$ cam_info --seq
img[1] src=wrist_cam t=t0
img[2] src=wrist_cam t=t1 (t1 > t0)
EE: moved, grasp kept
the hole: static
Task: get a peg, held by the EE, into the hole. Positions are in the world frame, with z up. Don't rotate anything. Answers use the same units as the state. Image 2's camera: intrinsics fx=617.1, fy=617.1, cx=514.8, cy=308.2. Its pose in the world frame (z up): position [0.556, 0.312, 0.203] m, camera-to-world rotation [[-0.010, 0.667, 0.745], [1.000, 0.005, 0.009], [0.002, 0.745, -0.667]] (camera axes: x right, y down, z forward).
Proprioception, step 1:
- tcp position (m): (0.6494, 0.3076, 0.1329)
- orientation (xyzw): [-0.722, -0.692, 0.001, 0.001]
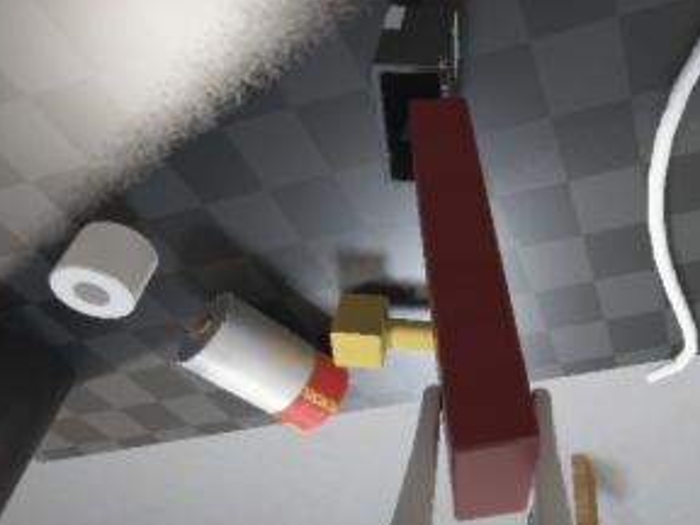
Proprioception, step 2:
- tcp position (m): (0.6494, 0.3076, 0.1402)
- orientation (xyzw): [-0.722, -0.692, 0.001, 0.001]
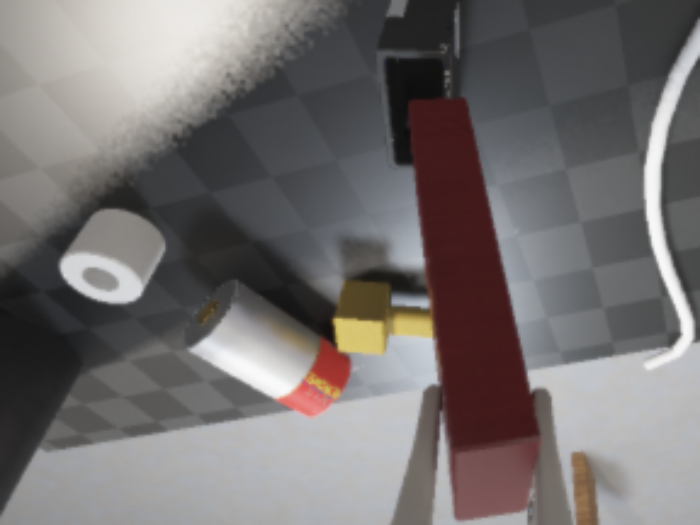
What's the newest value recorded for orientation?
[-0.722, -0.692, 0.001, 0.001]

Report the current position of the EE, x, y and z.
(0.6494, 0.3076, 0.1402)

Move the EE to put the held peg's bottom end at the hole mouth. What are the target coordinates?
(0.6466, 0.3009, 0.1285)

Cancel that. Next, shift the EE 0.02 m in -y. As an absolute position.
(0.6494, 0.2876, 0.1402)
